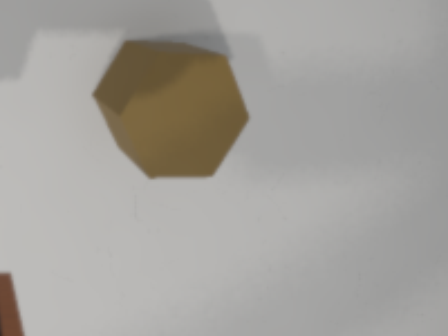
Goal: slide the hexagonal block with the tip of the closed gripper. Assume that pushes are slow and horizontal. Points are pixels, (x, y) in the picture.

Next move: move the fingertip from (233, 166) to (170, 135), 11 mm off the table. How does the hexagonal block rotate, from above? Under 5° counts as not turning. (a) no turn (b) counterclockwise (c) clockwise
c
